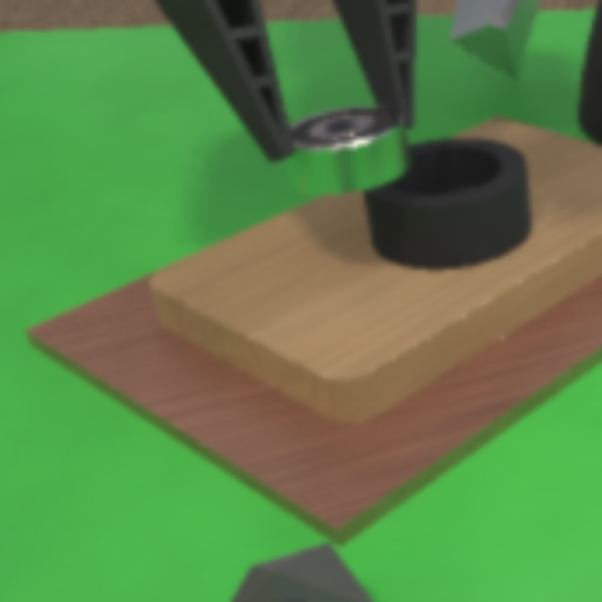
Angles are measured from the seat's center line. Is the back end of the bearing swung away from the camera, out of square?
Yes
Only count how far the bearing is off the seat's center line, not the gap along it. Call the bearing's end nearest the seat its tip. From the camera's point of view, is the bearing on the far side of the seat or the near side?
The near side
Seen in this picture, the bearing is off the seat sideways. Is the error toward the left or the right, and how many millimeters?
Toward the left, 19.1 mm
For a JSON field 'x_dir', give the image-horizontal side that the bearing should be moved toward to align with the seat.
right
